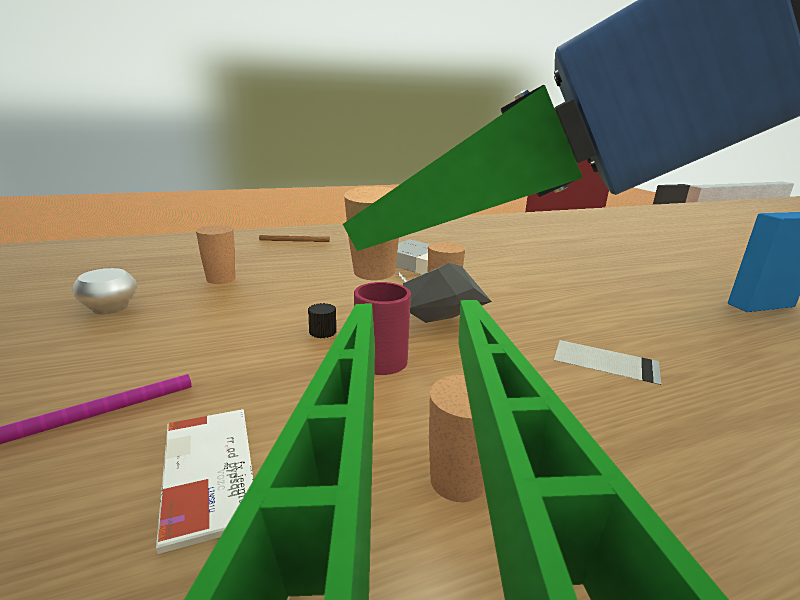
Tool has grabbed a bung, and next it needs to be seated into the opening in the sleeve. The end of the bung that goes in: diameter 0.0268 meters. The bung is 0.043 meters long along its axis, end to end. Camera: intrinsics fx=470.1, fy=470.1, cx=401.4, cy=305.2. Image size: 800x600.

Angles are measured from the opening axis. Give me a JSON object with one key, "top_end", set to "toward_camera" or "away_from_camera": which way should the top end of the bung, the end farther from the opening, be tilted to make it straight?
{"top_end": "away_from_camera"}
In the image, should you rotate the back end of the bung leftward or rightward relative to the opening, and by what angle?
Rightward, 2.2°
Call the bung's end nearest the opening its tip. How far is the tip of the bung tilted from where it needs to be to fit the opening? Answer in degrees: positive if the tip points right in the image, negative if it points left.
+2.2°
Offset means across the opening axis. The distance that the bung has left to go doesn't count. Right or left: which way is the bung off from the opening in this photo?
It's off to the left.
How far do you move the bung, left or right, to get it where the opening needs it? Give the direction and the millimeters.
4.5 mm right
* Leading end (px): (374, 270)
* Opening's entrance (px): (382, 291)
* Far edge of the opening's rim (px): (382, 283)
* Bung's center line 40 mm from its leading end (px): (372, 199)
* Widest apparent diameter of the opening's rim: 49 px
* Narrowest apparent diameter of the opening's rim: 18 px
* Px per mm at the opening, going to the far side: 0.7
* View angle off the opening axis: 67.9°
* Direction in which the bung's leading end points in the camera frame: [0.00, 0.87, 0.50]
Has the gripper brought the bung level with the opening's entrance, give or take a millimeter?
No
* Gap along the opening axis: 13.4 mm
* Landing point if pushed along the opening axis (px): (374, 293)
